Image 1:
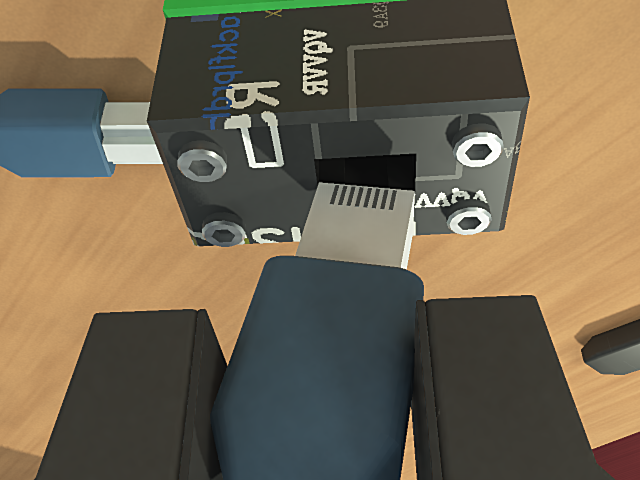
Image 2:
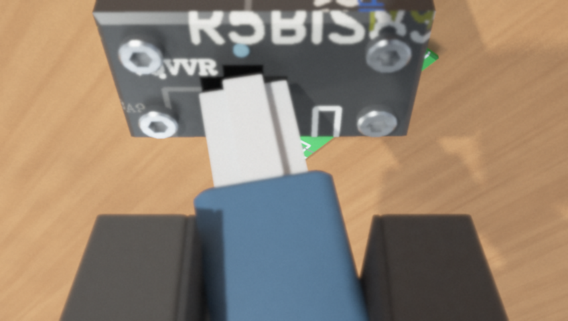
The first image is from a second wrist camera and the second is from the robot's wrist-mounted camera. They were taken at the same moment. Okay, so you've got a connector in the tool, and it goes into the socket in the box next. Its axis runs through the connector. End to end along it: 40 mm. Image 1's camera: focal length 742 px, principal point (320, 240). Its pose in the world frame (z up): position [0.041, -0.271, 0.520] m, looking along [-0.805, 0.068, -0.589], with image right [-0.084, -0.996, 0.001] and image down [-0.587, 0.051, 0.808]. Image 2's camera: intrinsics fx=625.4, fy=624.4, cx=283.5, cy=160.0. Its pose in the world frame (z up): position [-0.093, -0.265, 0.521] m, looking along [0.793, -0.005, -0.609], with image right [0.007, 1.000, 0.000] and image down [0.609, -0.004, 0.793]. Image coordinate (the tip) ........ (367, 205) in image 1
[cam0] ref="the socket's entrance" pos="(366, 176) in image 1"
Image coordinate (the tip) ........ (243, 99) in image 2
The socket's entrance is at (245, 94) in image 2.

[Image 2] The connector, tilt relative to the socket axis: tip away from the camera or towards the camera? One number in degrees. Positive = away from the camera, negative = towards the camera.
-9.0
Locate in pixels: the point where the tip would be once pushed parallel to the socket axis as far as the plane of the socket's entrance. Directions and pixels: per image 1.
(366, 187)
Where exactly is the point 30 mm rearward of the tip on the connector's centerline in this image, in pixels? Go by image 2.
(286, 313)
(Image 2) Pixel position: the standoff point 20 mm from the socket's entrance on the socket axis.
(238, 212)
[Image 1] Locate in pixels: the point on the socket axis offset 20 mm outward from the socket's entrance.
(373, 317)
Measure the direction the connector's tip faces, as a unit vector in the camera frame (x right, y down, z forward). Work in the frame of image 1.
[0.21, -0.69, 0.69]
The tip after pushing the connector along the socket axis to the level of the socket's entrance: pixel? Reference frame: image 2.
(244, 83)
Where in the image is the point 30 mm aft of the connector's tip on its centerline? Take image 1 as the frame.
(315, 413)
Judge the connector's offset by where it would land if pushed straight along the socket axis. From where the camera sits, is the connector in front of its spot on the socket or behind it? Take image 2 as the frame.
in front
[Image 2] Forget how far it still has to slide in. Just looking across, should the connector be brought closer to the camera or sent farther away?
farther away
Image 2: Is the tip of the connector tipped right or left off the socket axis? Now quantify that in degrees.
left, 12.1 deg
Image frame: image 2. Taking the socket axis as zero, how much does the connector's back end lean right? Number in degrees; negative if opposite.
12.1
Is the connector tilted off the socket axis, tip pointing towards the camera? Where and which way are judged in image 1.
no
